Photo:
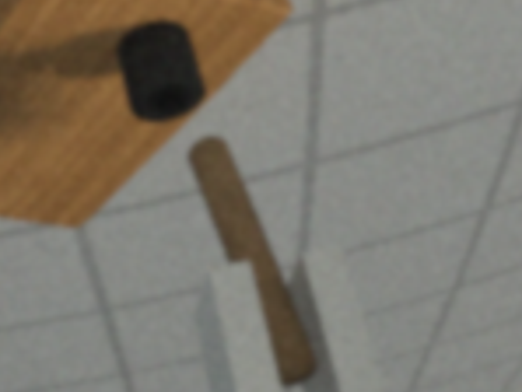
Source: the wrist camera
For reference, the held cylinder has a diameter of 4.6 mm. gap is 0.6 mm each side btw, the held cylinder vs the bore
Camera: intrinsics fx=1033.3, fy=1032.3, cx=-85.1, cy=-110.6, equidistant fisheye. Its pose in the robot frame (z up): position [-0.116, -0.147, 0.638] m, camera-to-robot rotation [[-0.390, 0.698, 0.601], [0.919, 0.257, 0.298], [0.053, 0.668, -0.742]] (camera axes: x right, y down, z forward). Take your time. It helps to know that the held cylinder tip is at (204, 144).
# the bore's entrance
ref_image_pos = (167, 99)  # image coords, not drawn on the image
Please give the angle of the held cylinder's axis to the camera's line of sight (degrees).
61 deg
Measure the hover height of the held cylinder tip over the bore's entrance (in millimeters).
7.6 mm
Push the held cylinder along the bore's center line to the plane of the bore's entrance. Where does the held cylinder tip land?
(189, 89)
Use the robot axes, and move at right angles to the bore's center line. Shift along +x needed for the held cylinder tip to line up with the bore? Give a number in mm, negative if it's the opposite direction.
2.3
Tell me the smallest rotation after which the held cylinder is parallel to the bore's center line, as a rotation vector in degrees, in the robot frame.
[6, 3, 0]
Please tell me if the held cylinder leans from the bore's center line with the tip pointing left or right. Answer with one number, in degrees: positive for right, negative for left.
-7
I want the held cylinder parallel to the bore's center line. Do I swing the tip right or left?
right
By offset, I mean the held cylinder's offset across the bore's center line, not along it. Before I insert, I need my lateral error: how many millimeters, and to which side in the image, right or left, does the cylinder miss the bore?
2.7 mm, right
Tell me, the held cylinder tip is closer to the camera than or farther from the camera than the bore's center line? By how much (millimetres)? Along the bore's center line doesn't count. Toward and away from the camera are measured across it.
closer, 0.7 mm
